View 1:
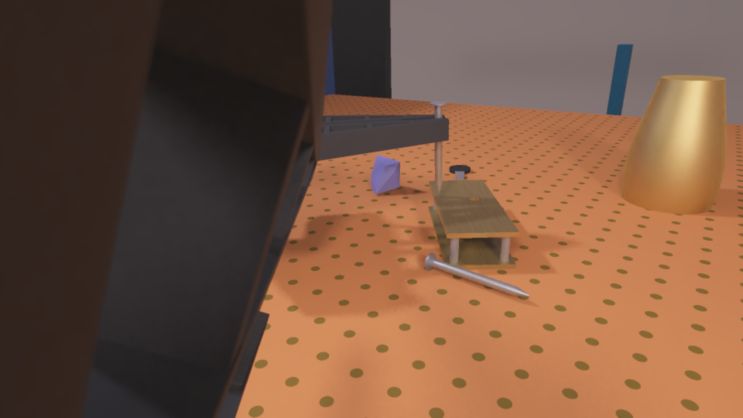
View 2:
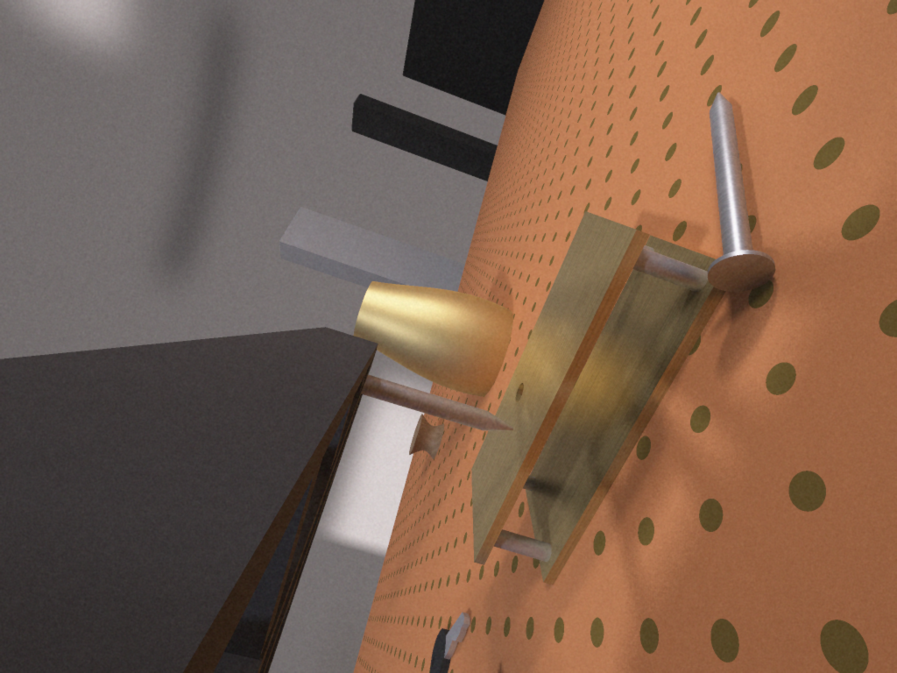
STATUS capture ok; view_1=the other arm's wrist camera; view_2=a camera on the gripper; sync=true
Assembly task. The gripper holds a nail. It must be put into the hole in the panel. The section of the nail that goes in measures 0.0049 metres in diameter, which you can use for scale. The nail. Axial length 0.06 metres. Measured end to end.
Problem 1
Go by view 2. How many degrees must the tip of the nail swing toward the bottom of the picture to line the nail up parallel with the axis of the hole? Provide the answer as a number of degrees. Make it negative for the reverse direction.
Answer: +1

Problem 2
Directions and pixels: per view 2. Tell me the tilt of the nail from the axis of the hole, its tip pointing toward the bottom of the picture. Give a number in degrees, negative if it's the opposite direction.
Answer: -1

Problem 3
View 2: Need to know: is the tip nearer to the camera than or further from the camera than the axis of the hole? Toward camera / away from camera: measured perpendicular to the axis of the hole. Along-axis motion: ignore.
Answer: nearer

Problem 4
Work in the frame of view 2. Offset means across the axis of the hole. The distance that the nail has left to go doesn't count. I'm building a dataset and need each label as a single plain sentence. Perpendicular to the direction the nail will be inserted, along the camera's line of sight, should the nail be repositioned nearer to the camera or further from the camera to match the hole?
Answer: It should be repositioned further from the camera.

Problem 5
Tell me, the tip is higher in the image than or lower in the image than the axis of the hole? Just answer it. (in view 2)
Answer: lower

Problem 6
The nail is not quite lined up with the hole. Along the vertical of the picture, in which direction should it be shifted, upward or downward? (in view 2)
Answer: Upward
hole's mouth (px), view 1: [474, 199]
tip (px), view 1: [438, 193]
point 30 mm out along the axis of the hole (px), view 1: [476, 156]
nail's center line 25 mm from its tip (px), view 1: [438, 157]
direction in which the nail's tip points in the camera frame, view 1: [0.06, 0.93, 0.37]
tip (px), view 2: [512, 429]
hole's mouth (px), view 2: [519, 392]
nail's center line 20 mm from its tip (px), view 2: [436, 405]
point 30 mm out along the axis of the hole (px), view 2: [424, 361]
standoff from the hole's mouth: 5 mm
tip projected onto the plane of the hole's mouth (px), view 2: [532, 435]
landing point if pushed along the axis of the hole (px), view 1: [438, 200]
